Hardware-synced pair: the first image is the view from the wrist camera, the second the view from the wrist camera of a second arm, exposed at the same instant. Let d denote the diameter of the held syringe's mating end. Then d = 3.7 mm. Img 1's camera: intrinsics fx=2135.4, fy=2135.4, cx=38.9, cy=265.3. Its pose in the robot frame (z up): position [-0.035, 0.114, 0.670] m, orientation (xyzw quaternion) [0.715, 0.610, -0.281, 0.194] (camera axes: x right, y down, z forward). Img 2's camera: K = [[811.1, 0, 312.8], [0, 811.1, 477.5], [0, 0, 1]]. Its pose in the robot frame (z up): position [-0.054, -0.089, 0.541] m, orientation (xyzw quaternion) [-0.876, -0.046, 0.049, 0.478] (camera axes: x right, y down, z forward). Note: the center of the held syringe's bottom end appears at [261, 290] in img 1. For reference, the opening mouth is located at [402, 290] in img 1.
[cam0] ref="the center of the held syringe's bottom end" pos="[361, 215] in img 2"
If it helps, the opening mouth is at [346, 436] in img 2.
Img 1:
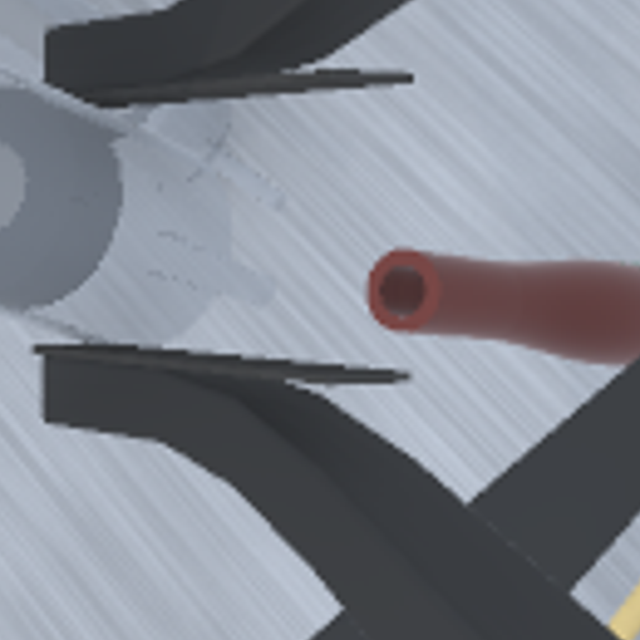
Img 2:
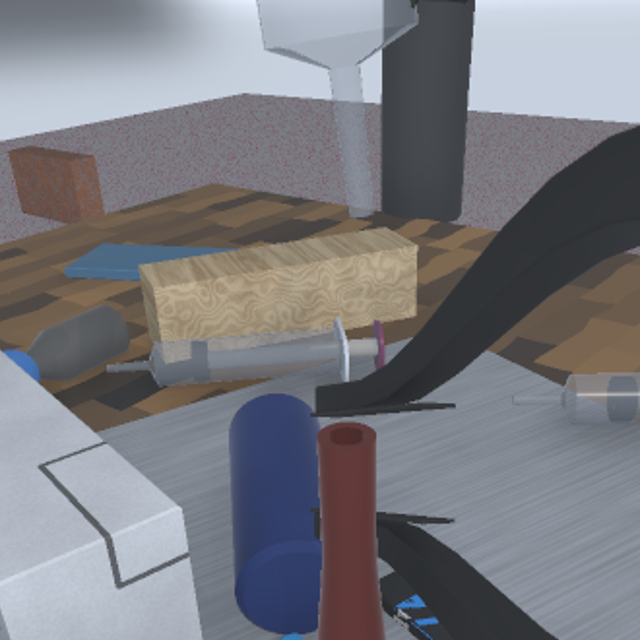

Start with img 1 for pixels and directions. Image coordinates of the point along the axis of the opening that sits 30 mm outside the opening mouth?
[230, 271]
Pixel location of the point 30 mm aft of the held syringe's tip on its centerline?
[64, 217]
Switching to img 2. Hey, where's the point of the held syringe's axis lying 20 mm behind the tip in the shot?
[340, 32]
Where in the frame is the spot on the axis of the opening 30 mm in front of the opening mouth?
[341, 220]
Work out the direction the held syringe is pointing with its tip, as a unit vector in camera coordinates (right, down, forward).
[0.15, 0.88, 0.45]
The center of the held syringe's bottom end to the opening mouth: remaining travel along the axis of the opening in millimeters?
30 mm
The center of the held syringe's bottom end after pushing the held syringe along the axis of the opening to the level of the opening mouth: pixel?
[364, 426]
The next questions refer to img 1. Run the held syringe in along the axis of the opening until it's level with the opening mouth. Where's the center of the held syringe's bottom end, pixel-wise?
[430, 307]
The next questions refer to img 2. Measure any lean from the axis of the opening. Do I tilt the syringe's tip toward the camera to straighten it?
No.
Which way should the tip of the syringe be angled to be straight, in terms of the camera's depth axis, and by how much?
Away from the camera, 5°
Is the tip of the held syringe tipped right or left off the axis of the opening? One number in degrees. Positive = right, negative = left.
+6
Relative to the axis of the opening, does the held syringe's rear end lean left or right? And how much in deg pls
Left, 6°
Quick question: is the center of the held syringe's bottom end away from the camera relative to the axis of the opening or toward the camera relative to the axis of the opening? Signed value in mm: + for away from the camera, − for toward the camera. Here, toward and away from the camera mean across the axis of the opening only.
+3
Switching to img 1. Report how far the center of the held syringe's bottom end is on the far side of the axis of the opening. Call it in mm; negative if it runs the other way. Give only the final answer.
-3
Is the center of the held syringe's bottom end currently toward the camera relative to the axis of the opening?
Yes
